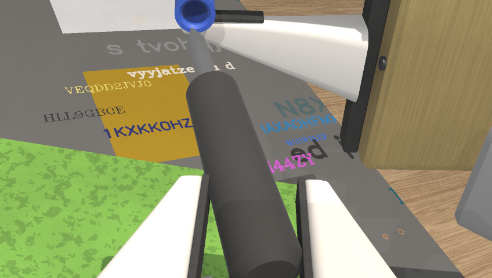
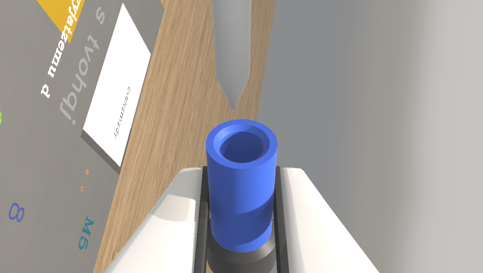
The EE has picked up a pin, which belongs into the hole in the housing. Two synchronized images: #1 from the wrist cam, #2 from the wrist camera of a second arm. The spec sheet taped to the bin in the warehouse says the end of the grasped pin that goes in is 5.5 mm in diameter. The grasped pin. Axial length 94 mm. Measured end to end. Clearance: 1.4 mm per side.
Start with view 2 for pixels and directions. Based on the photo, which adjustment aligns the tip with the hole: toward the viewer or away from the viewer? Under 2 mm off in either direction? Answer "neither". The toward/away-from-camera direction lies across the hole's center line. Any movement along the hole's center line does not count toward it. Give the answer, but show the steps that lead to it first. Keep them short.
View 2: tip at x=233, y=107, hole at x=241, y=142
View 1: tip at x=192, y=29, hole at x=195, y=14
Let g be the gap along the axis, d the offset away from view 2's camera, and s the offset to the right in view 2
s ≈ -1.4 mm
In view 2 it looks 6.0 mm out along the axis: 0.72 g + 0.69 d + 0.01 s = 6.0
In view 1 it looks -1.0 mm across the axis (right is positive): -1.0 d - 0.03 s = -1.0
Solving: g = 7.4 mm, d = 1.0 mm
So: neither
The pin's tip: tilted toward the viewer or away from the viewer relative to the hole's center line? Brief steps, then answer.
If it were straight, the pin would be seen about 50° from end-on
It's seen about 42° from end-on
Its tail end leans 50 - 42 = 8° toward the viewer, so its tip points away from the viewer
So: away
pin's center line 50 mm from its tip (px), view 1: x=222, y=125
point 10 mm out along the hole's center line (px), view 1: x=195, y=28
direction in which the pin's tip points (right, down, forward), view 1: [-0.22, -0.62, 0.76]
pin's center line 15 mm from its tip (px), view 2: x=232, y=41
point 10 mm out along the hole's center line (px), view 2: x=241, y=99
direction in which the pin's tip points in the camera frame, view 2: [0.00, 0.62, 0.78]
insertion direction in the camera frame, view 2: [0.00, 0.73, 0.68]
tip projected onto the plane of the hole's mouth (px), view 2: x=234, y=139
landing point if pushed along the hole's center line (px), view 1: x=192, y=18
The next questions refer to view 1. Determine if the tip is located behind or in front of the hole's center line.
behind
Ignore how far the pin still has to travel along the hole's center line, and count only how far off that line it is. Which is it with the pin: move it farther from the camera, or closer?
Move it closer to the camera, 1.4 mm.
